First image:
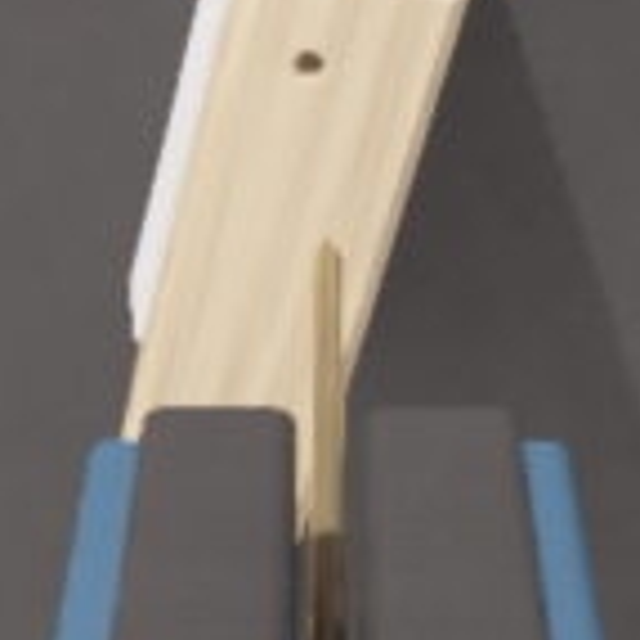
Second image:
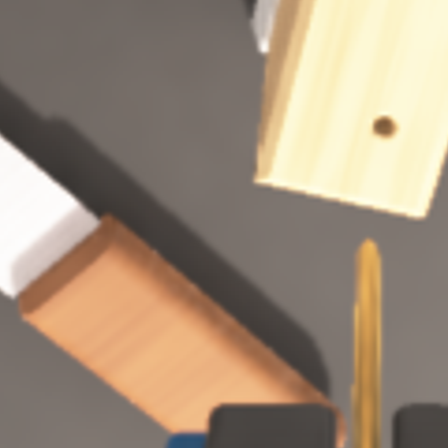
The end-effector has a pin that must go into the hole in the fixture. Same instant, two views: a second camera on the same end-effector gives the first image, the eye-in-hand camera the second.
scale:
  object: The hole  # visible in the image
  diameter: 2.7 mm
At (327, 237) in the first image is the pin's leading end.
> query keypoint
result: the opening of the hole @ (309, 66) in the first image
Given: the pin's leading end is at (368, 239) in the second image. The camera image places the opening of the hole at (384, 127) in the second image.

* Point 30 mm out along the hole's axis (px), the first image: (298, 217)
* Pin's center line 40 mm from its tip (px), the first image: (328, 562)
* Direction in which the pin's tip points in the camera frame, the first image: [0.00, -0.47, 0.88]
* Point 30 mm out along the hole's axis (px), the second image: (391, 267)
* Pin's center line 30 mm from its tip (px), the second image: (366, 422)
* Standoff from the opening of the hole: 28.8 mm
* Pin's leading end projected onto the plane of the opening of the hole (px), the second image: (364, 108)
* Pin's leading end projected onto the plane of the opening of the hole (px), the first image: (333, 90)

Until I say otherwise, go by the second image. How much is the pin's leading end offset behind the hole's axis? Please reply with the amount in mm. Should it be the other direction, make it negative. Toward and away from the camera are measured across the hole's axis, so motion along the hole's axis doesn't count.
-2.5

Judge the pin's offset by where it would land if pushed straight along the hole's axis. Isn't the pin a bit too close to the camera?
Yes

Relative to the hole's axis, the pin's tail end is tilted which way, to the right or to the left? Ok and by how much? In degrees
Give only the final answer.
Left, 1°
